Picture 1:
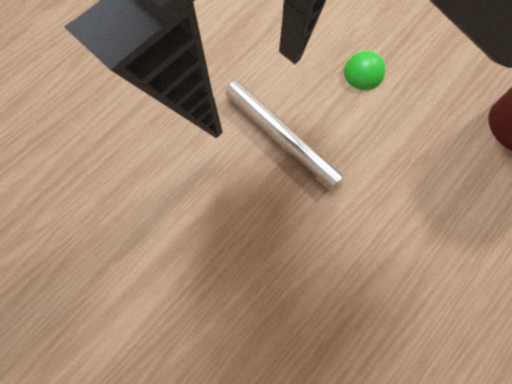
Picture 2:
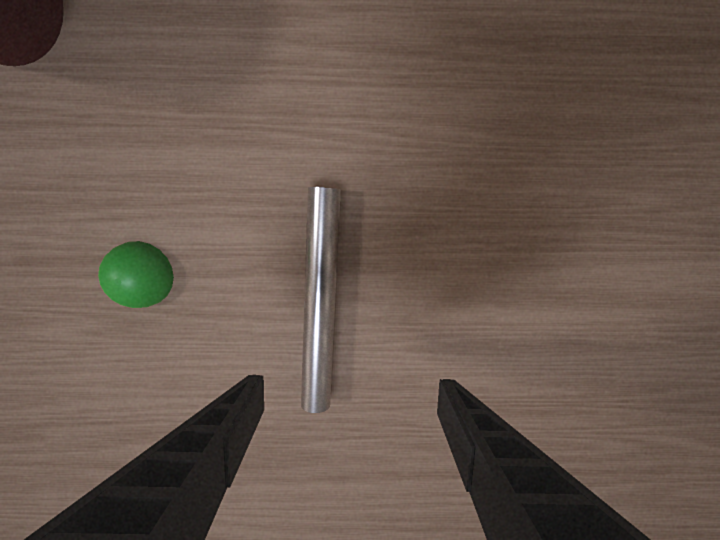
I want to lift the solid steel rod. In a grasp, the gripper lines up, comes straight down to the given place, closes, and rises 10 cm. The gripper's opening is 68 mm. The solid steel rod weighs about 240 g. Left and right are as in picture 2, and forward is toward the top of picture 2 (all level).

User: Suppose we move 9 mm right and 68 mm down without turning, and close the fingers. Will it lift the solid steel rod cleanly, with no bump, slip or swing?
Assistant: No
